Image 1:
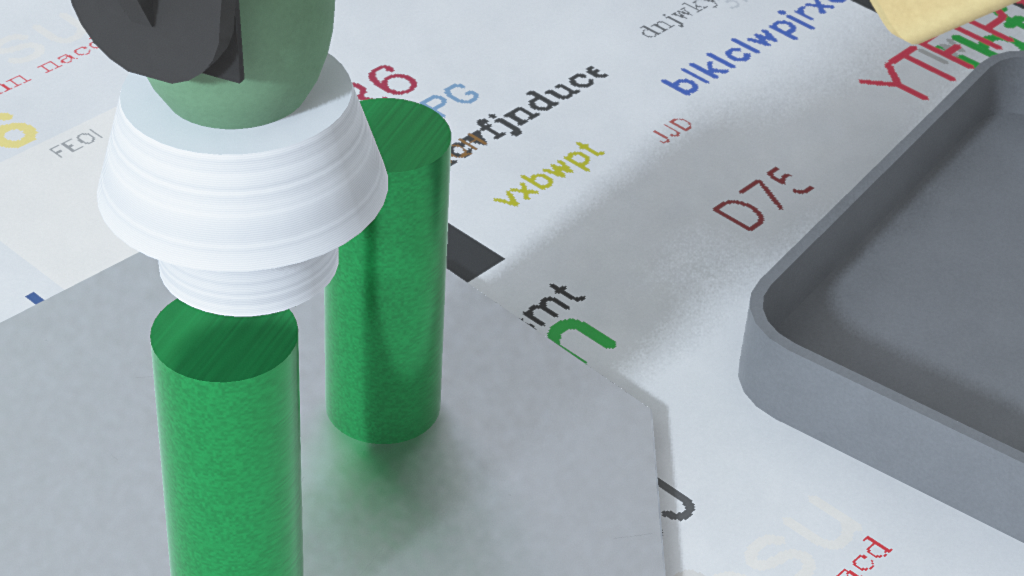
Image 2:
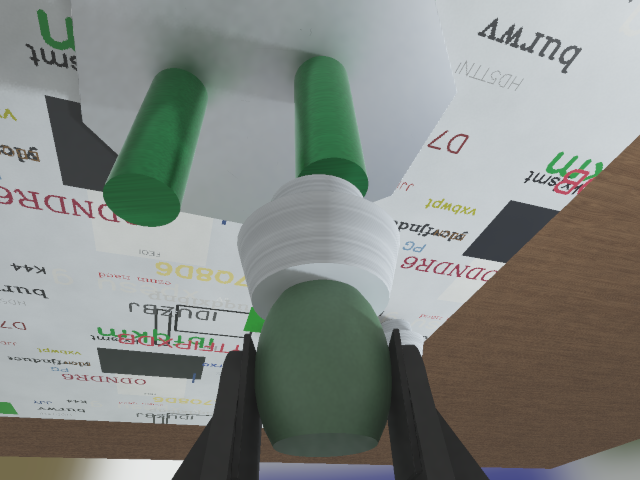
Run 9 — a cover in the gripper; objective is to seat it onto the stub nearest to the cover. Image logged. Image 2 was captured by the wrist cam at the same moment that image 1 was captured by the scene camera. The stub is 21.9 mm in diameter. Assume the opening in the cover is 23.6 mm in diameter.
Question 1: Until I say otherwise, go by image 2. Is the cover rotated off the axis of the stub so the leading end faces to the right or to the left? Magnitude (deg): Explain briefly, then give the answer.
Leading end at (317, 209)
50 mm back along its center line: (323, 393)
If it were straight, that would be at (328, 388)
The difference has a component of 5.6 px to the left
At about 5.07 px/mm, that's 5.6 / 5.07 = 1.1 mm
Its rear end leans asin(1.1 / 50) = 1° that way, so its leading end points to the right
Final answer: 1 deg right

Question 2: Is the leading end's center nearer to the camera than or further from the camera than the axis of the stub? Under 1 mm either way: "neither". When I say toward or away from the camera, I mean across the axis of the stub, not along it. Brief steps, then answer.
Image 2: leading end at (317, 209), stub at (331, 187)
Image 1: leading end at (249, 262), stub at (224, 332)
Let g be the gap along the axis, d the offset away from image 2's camera, and s the offset to the right in image 2
s ≈ -4.6 mm
In image 2 it looks 5.5 mm out along the axis: 0.66 g + 0.75 d + 0.02 s = 5.5
In image 1 it looks 4.1 mm across the axis (right is positive): -0.87 d - 0.5 s = 4.1
Solving: g = 10.8 mm, d = -2.1 mm
Final answer: nearer

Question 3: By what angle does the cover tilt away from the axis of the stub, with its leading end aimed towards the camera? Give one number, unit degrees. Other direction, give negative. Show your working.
Leading end at (317, 209)
50 mm back along its center line: (323, 393)
If it were straight, that would be at (328, 388)
The difference has a component of 4.0 px further from the camera
At about 1.92 px/mm, that's 4.0 / 1.92 = 2.1 mm
Its rear end leans asin(2.1 / 50) = 2° that way, so its leading end points nearer to the camera
Final answer: 2
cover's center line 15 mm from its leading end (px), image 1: (243, 177)
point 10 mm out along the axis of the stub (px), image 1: (221, 280)
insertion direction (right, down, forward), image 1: [-0.05, 0.76, 0.64]
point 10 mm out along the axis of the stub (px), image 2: (334, 211)
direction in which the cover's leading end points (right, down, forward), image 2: [-0.03, -0.78, 0.63]
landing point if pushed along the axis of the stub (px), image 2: (315, 183)
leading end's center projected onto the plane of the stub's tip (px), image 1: (251, 318)

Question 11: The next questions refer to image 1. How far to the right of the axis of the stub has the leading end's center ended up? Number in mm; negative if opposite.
4.1

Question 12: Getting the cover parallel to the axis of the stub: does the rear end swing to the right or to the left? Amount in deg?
1 deg right

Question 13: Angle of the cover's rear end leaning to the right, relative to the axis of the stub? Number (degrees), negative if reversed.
-1
